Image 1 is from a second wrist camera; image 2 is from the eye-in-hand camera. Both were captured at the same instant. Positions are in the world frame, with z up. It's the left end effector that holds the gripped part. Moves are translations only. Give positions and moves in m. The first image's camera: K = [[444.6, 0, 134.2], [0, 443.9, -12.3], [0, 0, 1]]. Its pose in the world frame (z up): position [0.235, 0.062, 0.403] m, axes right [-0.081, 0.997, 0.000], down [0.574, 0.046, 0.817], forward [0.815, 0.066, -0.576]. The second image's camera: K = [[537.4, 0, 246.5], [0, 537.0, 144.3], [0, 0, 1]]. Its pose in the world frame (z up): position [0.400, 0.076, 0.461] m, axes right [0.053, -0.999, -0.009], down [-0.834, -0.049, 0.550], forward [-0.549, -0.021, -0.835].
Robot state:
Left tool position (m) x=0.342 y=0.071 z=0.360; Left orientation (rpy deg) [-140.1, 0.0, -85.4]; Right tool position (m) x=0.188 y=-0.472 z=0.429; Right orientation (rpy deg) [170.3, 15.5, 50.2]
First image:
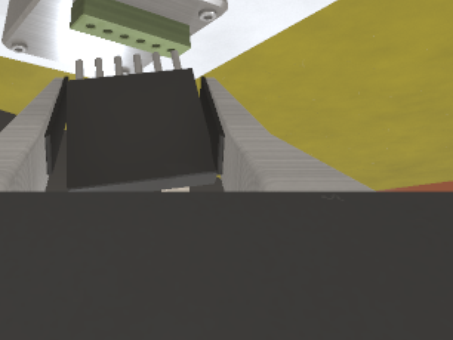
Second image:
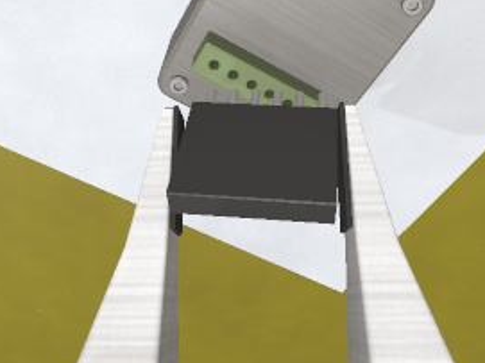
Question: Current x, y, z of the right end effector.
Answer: x=0.188 y=-0.472 z=0.429

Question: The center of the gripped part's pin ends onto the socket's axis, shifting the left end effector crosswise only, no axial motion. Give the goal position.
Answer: x=0.340 y=0.072 z=0.360
